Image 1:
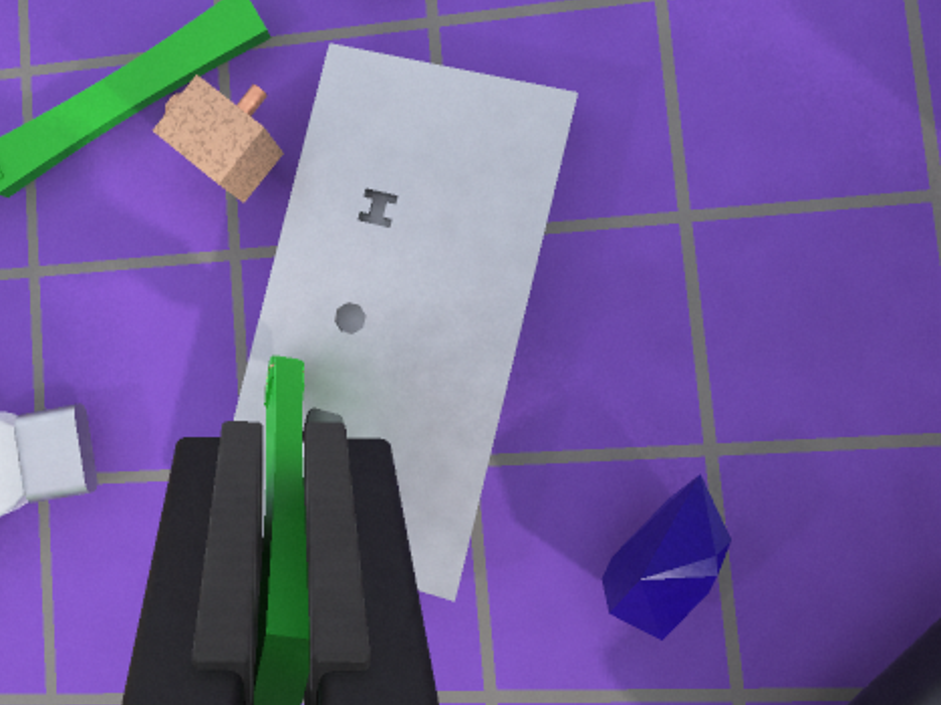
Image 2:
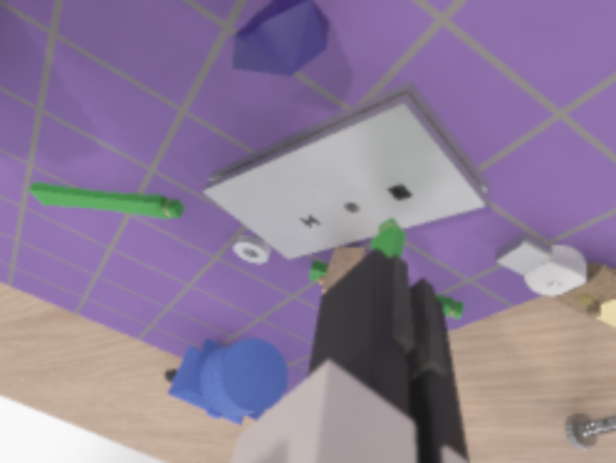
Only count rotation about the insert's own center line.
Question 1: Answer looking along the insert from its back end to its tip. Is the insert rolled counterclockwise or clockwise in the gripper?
Clockwise

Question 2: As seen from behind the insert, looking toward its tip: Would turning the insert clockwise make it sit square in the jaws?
No

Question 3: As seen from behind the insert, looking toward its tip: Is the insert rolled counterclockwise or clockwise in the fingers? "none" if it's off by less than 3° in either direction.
Clockwise

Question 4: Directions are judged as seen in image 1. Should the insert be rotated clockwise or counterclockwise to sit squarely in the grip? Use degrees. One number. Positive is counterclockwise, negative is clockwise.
9
